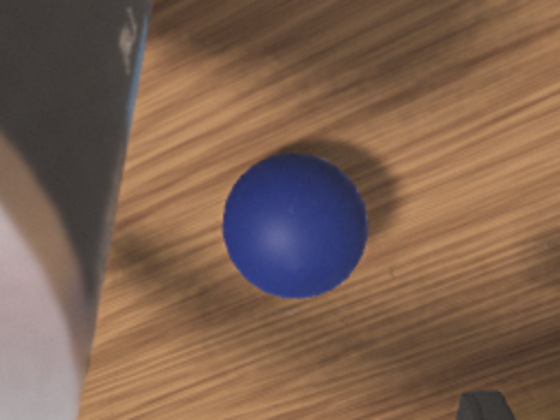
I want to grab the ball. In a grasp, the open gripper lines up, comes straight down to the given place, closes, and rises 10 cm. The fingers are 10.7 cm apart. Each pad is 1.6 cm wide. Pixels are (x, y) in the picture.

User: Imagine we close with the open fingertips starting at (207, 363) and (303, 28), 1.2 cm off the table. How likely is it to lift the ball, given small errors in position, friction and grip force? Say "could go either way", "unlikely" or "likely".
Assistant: likely
